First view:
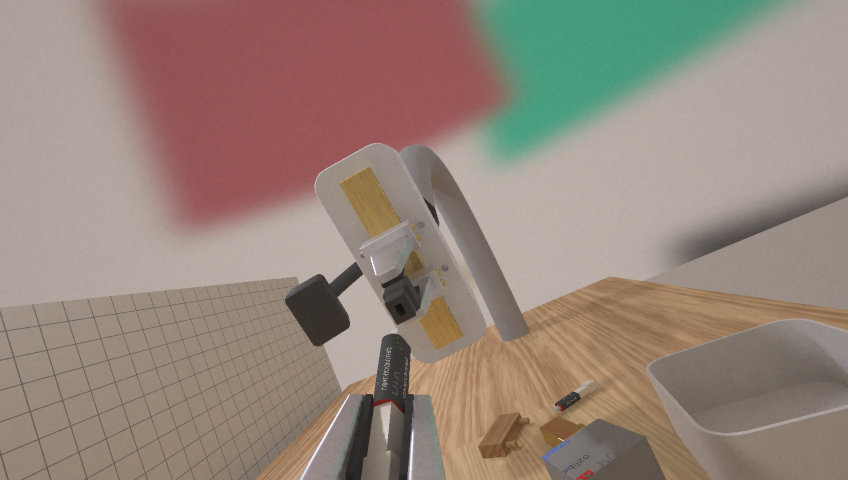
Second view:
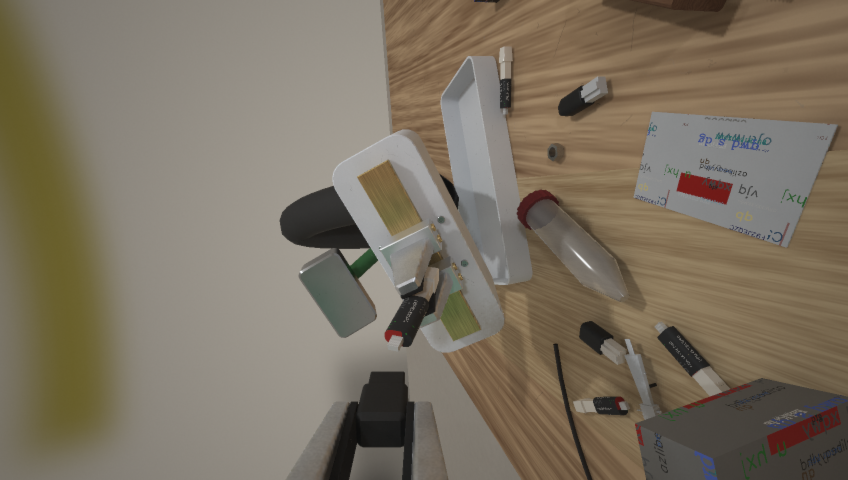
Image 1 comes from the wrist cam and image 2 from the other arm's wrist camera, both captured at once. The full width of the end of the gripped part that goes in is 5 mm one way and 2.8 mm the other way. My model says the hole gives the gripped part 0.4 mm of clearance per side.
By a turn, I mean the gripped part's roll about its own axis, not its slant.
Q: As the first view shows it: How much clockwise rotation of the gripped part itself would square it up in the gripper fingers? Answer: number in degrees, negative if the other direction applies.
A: 27.6

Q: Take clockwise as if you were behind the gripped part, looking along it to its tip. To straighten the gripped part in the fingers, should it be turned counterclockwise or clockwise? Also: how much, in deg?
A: Clockwise, 27.6°

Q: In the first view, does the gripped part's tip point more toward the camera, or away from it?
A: Away

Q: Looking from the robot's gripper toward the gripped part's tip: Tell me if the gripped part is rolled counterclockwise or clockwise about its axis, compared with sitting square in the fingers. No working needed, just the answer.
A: Counterclockwise
